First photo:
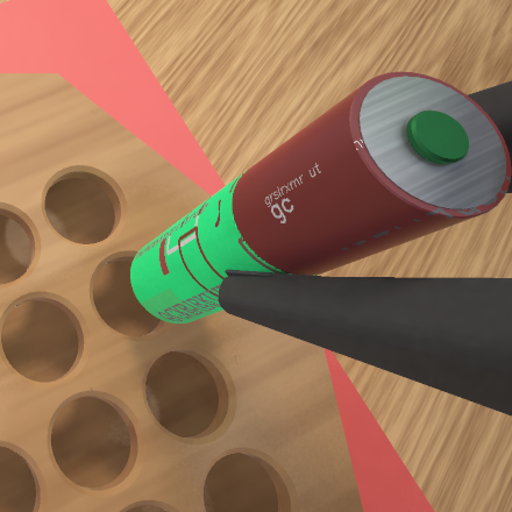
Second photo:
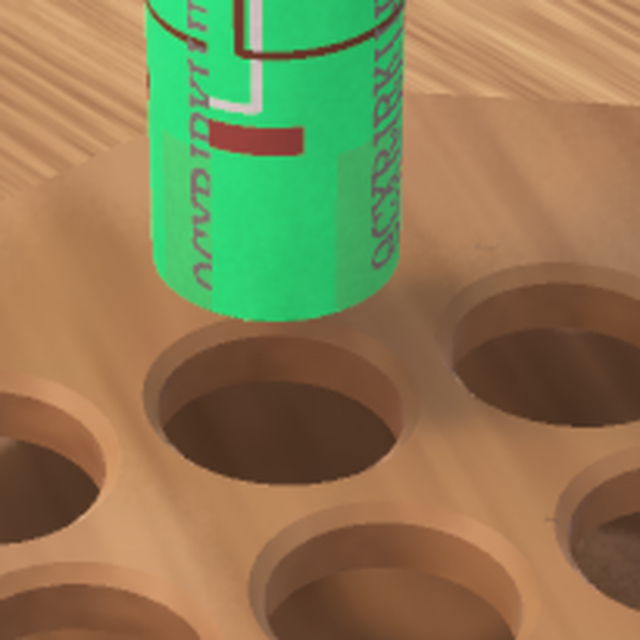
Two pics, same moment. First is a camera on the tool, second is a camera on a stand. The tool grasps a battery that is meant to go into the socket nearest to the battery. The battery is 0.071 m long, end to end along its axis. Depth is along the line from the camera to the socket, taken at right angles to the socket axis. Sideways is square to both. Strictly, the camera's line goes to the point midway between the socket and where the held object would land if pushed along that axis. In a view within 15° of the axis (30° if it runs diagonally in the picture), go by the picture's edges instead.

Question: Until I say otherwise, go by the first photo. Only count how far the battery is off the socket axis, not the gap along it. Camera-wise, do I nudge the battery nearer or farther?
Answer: nearer

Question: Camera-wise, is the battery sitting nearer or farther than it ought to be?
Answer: farther

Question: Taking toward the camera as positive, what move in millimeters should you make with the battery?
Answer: 5.1 mm

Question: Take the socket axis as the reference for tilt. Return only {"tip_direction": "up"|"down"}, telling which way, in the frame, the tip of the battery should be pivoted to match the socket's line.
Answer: {"tip_direction": "up"}

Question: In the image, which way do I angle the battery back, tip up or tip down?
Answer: Tip up

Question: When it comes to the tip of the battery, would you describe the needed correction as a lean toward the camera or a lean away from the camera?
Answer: Away

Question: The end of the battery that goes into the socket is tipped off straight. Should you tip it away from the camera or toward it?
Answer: away

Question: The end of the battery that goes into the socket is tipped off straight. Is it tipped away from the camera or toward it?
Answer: toward
